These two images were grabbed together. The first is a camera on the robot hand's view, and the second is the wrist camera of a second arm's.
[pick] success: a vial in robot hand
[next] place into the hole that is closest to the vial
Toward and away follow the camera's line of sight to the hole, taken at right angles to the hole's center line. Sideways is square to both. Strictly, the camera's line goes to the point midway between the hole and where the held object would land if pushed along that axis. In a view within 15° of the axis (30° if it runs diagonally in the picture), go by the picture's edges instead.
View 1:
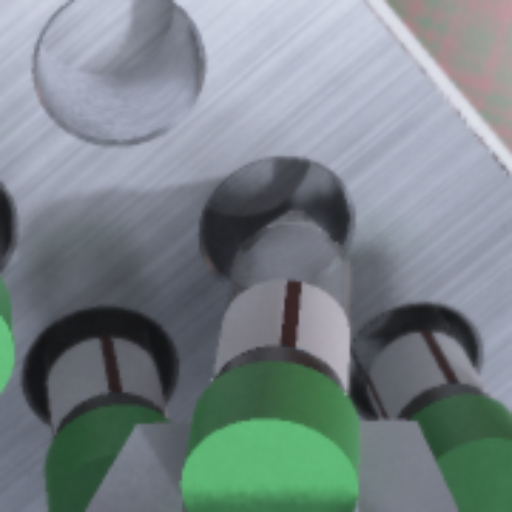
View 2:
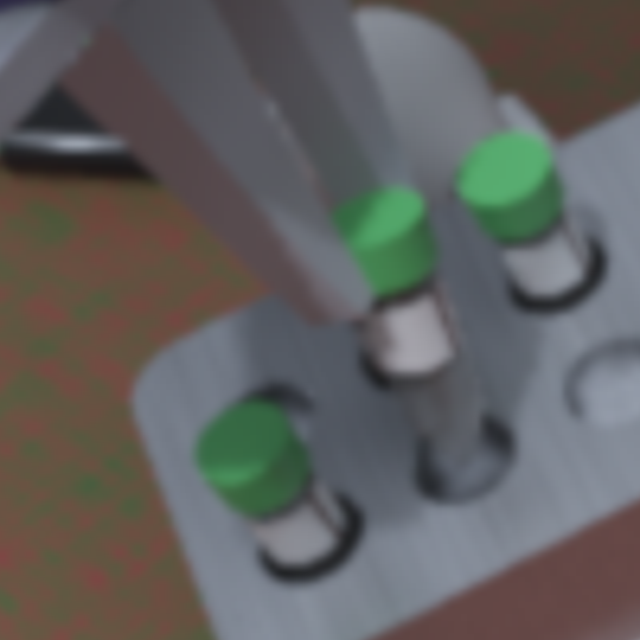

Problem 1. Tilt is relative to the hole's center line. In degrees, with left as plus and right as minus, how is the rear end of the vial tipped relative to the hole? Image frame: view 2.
-9°
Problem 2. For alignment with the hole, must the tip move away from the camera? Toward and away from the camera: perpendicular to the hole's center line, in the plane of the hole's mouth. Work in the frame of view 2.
yes
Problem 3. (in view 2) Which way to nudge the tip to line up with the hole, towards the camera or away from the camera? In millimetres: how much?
away, 2.1 mm
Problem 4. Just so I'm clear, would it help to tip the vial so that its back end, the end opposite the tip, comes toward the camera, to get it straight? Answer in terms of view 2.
Yes
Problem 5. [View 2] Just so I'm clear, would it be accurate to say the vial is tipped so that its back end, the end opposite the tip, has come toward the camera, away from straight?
No
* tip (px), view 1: x=297, y=221
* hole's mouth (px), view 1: x=277, y=228
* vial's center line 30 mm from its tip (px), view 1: x=276, y=420
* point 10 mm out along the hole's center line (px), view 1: x=300, y=280
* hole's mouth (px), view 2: x=463, y=458
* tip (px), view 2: x=465, y=460
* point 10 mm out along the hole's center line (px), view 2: x=435, y=413
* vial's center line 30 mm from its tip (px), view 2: x=392, y=271
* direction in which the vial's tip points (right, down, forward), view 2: [0.19, 0.75, 0.64]
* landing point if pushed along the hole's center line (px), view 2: x=470, y=468
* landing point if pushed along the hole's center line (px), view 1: x=293, y=213
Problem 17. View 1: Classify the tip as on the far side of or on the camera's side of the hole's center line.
camera's side
